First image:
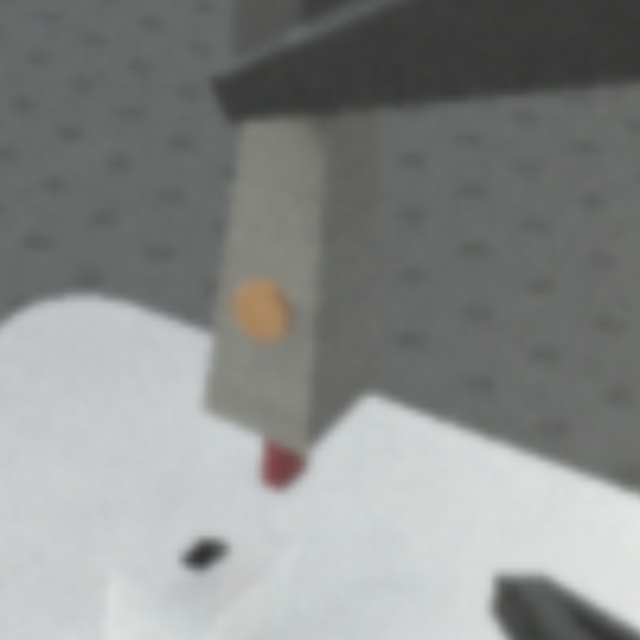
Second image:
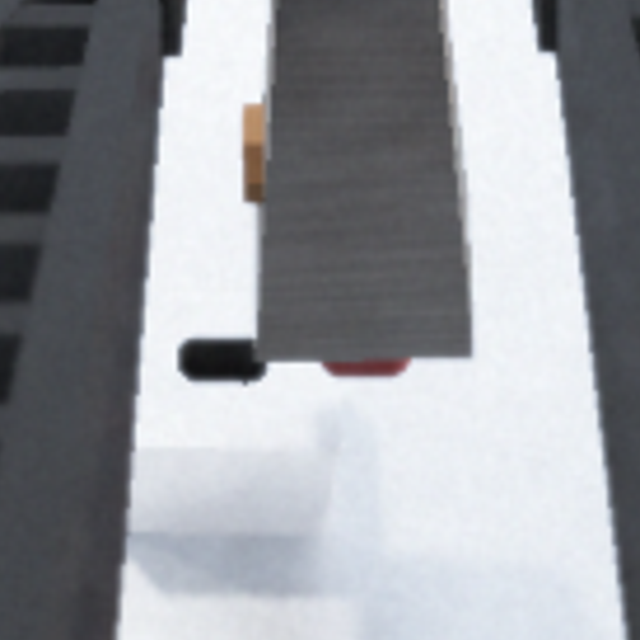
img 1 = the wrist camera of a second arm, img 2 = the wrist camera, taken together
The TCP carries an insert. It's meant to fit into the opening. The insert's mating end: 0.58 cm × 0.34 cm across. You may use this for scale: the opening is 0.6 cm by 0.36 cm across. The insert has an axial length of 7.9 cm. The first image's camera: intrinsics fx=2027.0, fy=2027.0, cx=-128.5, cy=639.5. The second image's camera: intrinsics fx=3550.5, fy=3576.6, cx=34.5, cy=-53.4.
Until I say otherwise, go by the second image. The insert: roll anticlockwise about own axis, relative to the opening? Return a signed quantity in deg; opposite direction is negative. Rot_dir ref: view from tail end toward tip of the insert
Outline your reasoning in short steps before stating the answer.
Across its tip, its midline runs from (318, 357) to (410, 356)
Matched to the opening, that would run from (318, 358) to (410, 355)
So it's rolled about 2° clockwise
Final answer: -2

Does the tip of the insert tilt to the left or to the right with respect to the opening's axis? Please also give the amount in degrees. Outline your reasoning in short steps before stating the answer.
Tip at (364, 356)
30 mm back along its center line: (359, 86)
If it were straight, that would be at (412, 89)
The difference has a component of 52.9 px to the left
At about 17.78 px/mm, that's 52.9 / 17.78 = 3.0 mm
Its tail end leans asin(3.0 / 30) = 6° that way, so its tip points to the right
Final answer: right, 6°

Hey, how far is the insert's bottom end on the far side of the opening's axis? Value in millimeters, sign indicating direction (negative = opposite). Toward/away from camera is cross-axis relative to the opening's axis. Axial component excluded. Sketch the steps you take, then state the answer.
The second image: tip at (364, 356), opening at (222, 360)
The first image: tip at (284, 474), opening at (204, 554)
Let g be the gap along the axis, d the offset away from the second image's camera, and s the offset to the right in the second image
s ≈ 9.0 mm
In the second image it looks 1.3 mm out along the axis: 0.5 g + 0.87 d - 0.03 s = 1.3
In the first image it looks 8.7 mm out along the axis: 0.79 g + 0.37 d + 0.48 s = 8.7
Solving: g = 6.4 mm, d = -1.9 mm
Final answer: -1.9
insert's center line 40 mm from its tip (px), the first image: (312, 116)
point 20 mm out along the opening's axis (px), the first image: (224, 385)
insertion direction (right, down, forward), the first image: [0.01, 0.76, 0.65]
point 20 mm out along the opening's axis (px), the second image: (241, 194)
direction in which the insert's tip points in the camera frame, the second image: [0.08, 0.60, 0.80]
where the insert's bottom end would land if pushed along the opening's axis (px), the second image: (355, 406)
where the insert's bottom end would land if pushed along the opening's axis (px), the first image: (276, 525)

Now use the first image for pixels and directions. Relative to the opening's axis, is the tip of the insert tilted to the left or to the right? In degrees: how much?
right, 3°

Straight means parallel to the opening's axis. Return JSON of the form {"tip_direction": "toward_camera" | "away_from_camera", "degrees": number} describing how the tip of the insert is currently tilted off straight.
{"tip_direction": "away_from_camera", "degrees": 5}

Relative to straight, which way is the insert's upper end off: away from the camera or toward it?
Its upper end is off toward the camera.
